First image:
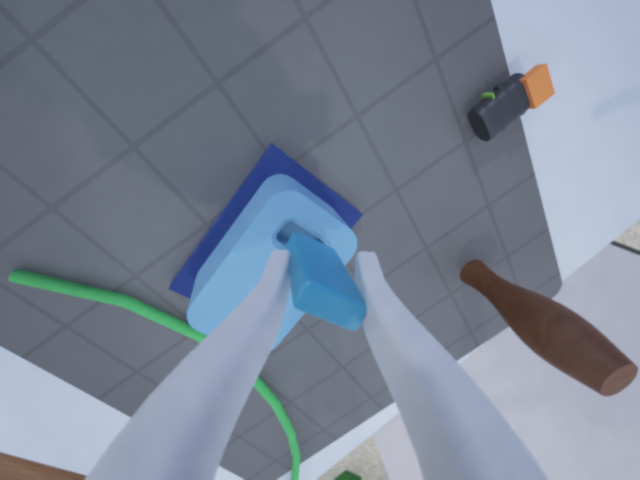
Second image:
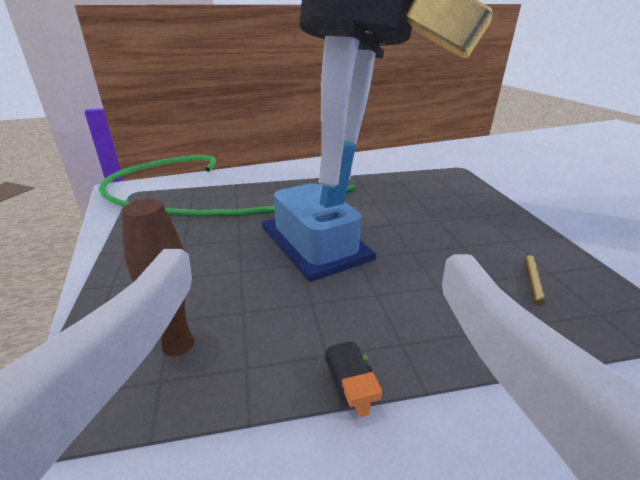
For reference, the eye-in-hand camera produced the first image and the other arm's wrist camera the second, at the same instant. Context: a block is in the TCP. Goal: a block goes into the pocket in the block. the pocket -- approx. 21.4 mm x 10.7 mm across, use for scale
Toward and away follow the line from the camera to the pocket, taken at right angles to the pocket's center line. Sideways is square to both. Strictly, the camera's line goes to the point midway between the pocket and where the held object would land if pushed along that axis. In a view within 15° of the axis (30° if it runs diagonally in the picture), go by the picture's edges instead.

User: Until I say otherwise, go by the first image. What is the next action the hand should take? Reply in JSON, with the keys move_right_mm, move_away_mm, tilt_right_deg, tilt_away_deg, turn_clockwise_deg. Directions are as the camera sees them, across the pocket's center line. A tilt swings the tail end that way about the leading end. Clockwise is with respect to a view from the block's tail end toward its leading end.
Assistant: {"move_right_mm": -2.3, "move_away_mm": 1.5, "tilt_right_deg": 2, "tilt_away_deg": 8, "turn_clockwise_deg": 10}

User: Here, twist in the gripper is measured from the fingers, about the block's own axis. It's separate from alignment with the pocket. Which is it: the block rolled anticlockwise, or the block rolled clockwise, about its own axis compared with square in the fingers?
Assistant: clockwise
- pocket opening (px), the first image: (302, 243)
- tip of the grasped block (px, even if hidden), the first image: (310, 249)
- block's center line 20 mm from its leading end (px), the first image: (318, 269)
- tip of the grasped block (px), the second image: (331, 204)
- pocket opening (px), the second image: (329, 215)
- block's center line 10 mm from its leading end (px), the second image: (334, 191)
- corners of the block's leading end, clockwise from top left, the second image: (319, 204), (337, 200), (343, 204), (325, 208)
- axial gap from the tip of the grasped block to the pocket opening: 10.1 mm
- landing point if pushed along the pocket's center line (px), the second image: (331, 216)
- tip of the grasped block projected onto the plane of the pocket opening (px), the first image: (306, 238)

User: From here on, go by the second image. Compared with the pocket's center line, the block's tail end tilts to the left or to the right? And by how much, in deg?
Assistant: 8.2 degrees right

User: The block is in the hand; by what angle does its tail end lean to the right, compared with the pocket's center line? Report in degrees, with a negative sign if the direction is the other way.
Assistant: 8.2
